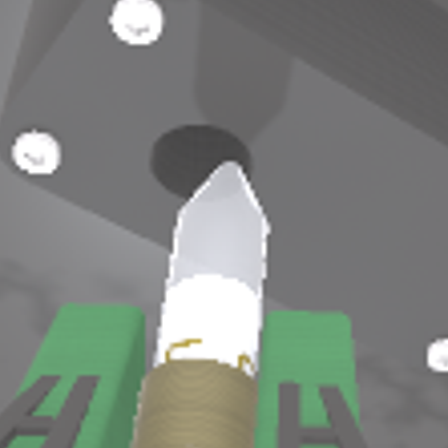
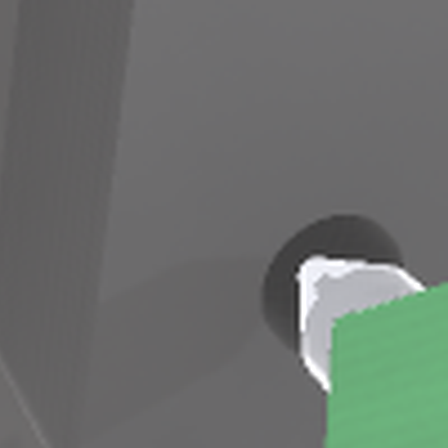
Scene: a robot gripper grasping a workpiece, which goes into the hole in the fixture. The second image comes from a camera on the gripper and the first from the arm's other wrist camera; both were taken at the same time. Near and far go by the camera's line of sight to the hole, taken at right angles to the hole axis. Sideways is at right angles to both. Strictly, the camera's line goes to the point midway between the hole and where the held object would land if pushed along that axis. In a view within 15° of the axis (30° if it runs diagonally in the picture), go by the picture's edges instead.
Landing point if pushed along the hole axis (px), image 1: (230, 157)
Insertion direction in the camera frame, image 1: [0.02, -0.75, 0.66]
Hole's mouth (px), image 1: (201, 164)
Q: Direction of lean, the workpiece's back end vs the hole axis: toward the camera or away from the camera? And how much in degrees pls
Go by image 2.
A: Away, 2 deg
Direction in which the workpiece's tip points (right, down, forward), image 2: [-0.45, -0.31, 0.83]
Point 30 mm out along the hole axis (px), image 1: (179, 367)
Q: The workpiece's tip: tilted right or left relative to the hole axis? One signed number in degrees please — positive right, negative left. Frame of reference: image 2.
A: 0
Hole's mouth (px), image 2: (333, 285)
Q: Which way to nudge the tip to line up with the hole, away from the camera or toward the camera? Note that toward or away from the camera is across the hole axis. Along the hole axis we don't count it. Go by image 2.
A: Away
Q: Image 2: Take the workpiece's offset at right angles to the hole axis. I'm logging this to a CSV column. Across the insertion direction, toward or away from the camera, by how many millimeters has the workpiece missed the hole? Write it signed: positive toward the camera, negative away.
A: 3.6
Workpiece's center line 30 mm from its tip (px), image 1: (203, 379)
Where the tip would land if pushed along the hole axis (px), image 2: (303, 261)
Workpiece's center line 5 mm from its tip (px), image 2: (341, 302)
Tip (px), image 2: (313, 272)
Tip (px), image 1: (229, 169)
